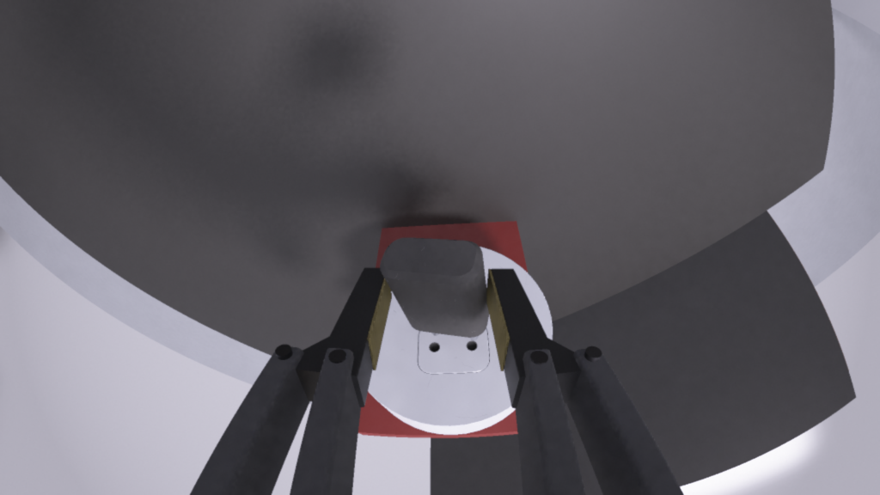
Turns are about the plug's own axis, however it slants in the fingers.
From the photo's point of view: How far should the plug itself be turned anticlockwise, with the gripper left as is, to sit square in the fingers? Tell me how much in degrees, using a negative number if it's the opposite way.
+13
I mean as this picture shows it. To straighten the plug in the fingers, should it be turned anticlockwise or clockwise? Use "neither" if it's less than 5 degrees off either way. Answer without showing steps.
anticlockwise
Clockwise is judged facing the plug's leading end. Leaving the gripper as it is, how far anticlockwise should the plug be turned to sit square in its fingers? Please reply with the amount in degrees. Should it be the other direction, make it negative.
-13
